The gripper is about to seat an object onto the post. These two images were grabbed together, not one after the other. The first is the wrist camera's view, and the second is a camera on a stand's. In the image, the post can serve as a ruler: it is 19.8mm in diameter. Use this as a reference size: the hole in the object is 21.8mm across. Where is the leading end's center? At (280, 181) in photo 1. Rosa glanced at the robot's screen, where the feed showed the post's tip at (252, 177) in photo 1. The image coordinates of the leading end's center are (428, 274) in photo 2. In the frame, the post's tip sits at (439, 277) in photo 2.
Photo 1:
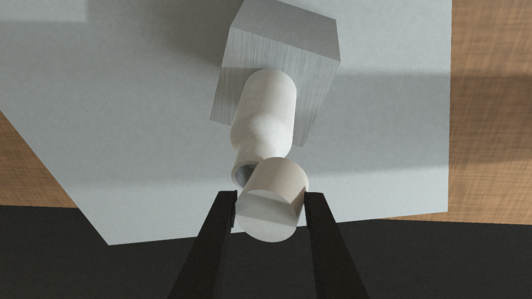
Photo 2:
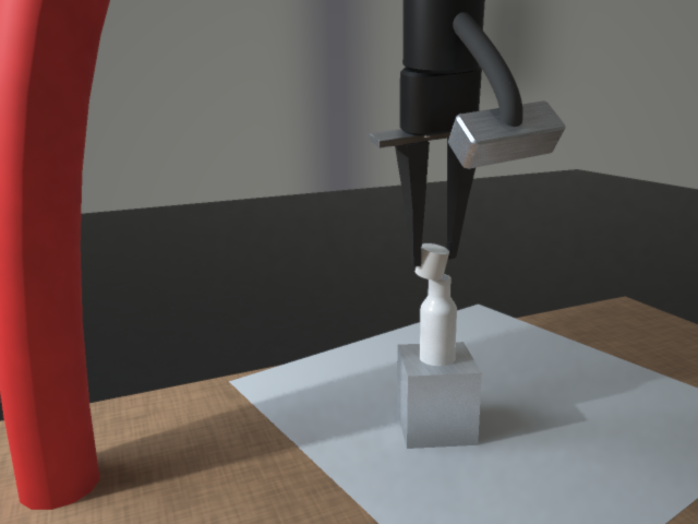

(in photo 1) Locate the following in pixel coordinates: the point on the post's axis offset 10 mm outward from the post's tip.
(249, 193)

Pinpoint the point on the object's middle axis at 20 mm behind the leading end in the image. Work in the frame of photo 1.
(268, 209)

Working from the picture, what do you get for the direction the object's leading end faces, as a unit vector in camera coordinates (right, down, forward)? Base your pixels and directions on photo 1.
[0.27, -0.48, 0.84]

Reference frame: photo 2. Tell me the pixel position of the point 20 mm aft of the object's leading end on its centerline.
(434, 253)

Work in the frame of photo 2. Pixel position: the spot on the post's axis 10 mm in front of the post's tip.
(440, 266)

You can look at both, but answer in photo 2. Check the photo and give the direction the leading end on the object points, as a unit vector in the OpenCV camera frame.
[-0.18, 0.92, 0.36]

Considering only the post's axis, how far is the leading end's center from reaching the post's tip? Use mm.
5.4 mm

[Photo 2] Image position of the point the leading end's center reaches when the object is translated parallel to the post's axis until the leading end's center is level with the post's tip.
(428, 280)

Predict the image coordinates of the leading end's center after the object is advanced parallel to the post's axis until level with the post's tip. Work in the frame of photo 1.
(281, 173)

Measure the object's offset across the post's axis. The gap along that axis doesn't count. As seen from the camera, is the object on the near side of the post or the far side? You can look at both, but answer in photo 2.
near

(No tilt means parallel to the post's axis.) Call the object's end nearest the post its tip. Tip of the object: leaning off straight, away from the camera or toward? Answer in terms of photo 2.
Away

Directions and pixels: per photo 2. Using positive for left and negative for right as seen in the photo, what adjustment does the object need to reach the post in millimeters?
-9.7 mm

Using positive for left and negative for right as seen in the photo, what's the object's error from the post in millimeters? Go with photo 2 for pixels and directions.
+9.7 mm

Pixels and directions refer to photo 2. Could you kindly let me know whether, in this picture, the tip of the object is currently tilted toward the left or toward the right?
The tip is tilted toward the left.

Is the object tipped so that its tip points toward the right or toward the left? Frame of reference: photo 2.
Its tip points toward the left.

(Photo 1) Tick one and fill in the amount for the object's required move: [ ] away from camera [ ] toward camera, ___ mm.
Away from camera, 5.6 mm
